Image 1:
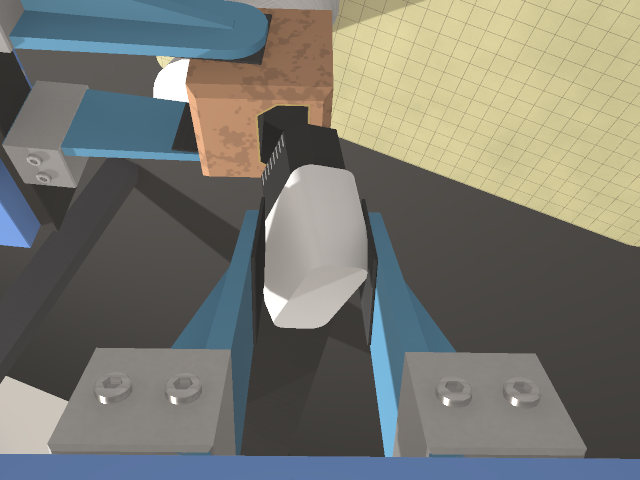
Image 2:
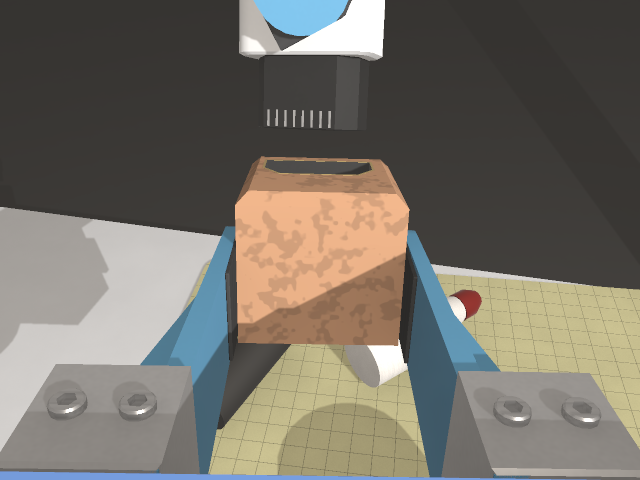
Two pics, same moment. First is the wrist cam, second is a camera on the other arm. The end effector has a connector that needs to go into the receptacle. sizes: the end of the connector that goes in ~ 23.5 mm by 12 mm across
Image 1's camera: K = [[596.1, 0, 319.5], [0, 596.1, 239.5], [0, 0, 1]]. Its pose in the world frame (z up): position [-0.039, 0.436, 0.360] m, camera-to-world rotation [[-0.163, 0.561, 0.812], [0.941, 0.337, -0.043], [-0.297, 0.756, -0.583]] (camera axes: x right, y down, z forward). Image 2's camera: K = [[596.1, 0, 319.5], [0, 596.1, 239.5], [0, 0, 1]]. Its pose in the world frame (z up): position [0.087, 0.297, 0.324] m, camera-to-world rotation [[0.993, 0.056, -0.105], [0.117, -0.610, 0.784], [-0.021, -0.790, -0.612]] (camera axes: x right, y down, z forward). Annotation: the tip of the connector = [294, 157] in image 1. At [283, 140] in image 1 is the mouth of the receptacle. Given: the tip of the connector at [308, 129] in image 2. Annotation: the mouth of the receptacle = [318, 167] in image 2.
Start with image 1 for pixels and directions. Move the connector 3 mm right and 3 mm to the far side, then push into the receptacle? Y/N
No. That move goes the wrong way. Tilt the connector's tail end 8.6° left, pivoting on its tip. Twist it 20.8° counterclockwise, as seen from its tail end. Move the connector 3 mm left and 3 mm to the far side. Then push it straight in.
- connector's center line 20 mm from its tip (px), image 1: [305, 224]
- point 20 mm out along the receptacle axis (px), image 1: [280, 202]
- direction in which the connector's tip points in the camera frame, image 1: [-0.15, -0.83, 0.54]
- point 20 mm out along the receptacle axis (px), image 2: [320, 75]
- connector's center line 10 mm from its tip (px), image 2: [309, 83]
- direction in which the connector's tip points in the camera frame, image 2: [-0.03, 0.98, 0.20]
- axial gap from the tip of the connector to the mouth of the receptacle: 8 mm
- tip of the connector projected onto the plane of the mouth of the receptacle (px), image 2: [307, 164]
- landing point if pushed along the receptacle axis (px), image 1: [295, 133]

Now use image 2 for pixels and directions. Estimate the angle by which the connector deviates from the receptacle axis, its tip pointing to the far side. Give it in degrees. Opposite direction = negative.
-8.6

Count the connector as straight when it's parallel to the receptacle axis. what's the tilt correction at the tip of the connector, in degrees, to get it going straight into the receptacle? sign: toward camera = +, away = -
-8.6°
